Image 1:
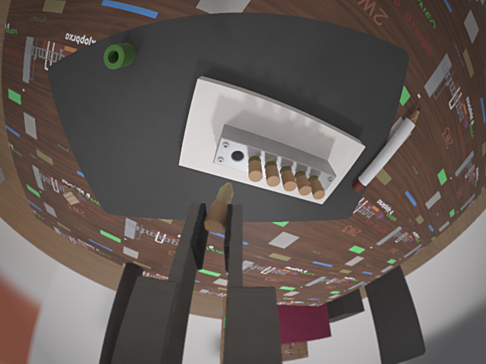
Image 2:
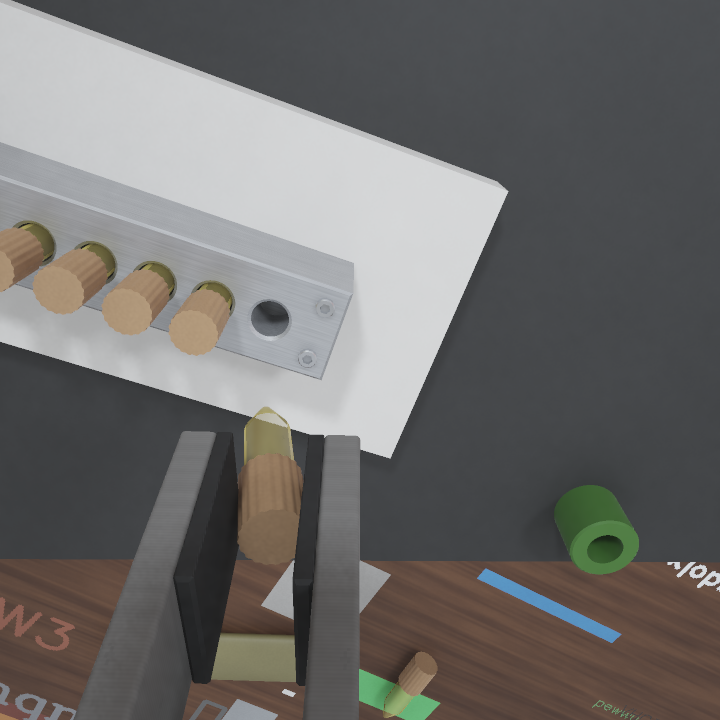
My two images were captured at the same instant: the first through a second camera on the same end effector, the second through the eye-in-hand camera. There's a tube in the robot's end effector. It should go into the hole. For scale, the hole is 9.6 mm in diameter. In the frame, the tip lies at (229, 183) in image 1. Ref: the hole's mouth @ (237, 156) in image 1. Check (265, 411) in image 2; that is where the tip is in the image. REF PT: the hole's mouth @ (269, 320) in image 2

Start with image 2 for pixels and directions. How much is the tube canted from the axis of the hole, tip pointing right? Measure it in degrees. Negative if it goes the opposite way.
-10
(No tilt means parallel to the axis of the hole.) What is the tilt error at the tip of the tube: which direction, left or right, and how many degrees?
Left, 10°
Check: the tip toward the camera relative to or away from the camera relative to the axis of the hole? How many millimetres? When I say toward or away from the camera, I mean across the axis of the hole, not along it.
2.5 mm away
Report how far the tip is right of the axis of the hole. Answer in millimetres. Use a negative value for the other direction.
5.1
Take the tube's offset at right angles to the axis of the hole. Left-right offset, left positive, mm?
-5.1 mm
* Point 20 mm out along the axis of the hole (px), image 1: (236, 170)
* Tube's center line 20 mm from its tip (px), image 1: (221, 205)
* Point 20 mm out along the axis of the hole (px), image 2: (258, 352)
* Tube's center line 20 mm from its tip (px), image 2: (269, 472)
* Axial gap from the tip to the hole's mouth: 39.4 mm
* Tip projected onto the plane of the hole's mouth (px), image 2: (286, 335)
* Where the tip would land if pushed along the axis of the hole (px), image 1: (232, 152)
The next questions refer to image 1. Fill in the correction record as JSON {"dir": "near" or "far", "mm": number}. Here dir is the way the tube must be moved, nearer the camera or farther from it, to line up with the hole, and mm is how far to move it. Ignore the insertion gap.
{"dir": "far", "mm": 3.7}
